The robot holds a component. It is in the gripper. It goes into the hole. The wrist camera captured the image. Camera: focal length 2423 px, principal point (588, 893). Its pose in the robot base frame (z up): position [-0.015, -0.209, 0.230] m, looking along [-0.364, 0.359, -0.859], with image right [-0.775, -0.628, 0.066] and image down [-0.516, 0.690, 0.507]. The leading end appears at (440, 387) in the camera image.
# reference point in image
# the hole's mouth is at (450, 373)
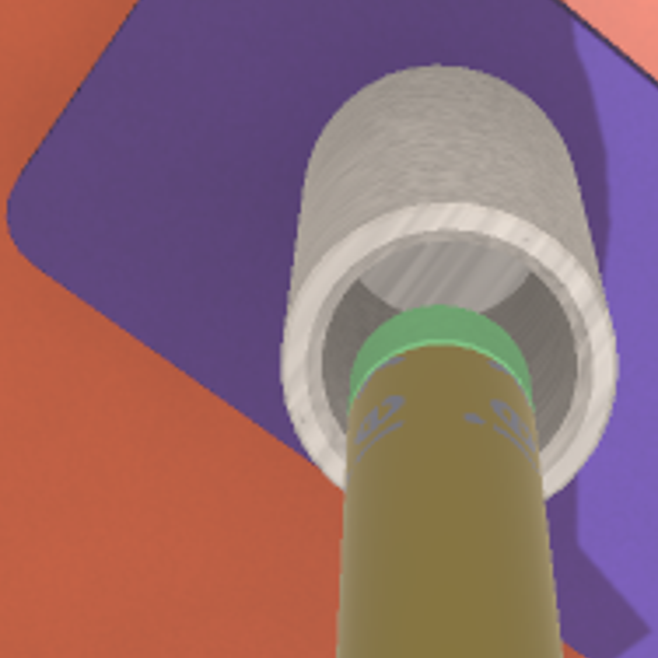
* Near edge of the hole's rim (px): (444, 245)
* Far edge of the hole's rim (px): (456, 494)
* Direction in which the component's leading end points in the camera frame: [-0.06, -0.55, 0.83]
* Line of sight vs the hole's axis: 18°
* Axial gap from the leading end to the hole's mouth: 6 mm
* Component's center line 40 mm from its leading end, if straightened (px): (449, 611)
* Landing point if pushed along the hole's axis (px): (439, 359)
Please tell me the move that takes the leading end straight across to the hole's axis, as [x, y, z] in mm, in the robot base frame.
[-1.3, 0.3, 0.0]
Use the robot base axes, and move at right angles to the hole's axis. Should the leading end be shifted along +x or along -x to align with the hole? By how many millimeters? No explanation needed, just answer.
-x, 1 mm
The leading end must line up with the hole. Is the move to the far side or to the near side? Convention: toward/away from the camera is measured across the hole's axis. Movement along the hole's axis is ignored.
Far side
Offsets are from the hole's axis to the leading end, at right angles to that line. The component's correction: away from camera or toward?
Away from the camera.
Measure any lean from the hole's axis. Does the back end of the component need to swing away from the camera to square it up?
No
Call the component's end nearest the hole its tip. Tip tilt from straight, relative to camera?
3° toward the camera.
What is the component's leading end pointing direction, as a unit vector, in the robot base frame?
[0.03, -0.04, -1.00]
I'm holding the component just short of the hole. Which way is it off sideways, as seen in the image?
Left.
